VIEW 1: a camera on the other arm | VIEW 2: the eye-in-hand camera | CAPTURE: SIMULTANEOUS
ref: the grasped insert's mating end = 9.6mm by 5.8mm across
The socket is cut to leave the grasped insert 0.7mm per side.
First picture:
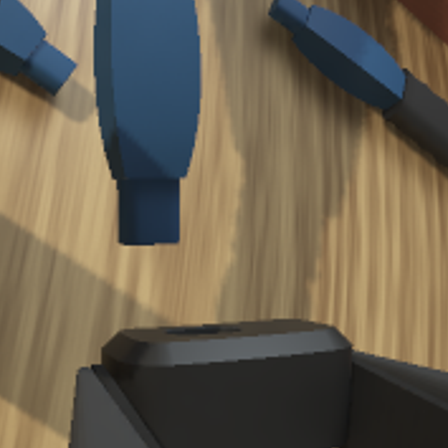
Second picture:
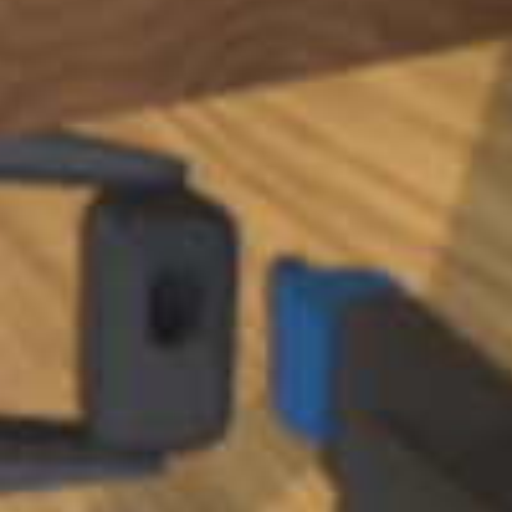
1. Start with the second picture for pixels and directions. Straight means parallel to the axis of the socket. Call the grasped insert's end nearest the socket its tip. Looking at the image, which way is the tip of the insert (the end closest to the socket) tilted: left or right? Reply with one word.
right
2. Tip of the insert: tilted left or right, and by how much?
Right by 3°
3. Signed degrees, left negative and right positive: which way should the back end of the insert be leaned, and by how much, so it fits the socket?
+3°
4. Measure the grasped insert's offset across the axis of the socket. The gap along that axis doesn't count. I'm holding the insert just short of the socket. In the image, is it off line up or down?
up
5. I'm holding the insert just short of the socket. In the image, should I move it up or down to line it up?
down
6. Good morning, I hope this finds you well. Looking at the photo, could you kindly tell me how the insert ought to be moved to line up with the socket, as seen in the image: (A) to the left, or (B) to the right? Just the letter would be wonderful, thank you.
A
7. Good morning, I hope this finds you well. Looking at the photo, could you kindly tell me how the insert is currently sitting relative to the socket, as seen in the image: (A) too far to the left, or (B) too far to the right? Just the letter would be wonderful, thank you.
B
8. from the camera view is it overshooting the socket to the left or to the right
to the right
